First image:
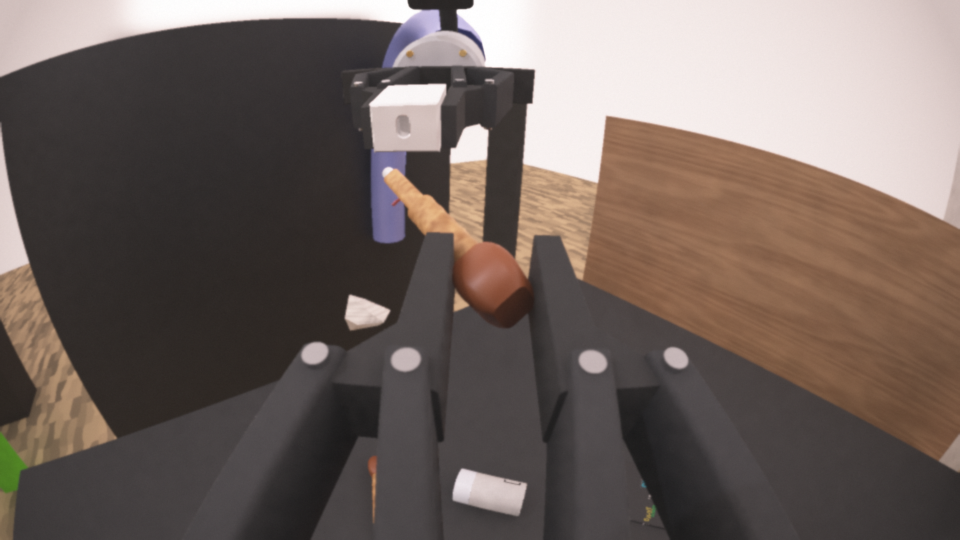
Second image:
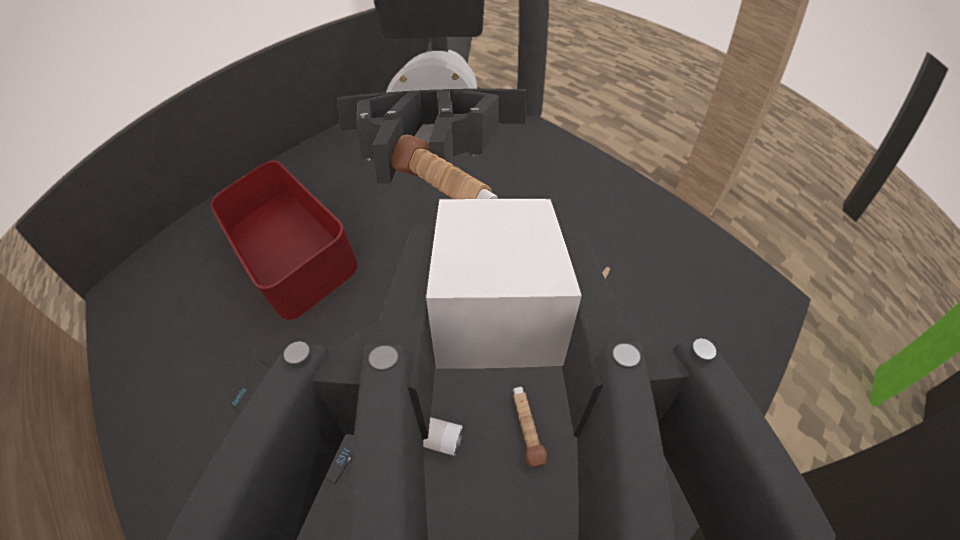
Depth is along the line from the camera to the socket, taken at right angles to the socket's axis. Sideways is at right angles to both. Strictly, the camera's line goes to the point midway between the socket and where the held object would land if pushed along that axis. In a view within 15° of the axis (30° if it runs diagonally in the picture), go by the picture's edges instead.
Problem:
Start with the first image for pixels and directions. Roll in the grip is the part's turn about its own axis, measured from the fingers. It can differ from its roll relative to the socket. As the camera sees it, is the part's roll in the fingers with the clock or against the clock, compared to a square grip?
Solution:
against the clock
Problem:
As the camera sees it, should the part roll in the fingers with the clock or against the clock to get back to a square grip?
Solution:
with the clock
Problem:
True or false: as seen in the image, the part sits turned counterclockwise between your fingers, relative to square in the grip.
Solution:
True
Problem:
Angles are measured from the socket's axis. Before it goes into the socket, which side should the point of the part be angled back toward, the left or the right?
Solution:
It should be angled back toward the right.
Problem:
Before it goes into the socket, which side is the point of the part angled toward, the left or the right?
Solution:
It's angled toward the left.
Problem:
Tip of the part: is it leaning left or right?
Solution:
Left.
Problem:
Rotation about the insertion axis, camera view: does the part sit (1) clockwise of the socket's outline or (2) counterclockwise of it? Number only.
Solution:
2
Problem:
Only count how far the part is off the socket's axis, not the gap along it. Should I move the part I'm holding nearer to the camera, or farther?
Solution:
I should move it nearer.
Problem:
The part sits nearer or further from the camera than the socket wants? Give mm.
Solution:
Further, 7.8 mm.
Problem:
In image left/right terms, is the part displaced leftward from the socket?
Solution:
No
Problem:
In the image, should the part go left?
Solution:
Yes
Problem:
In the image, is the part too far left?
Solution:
No
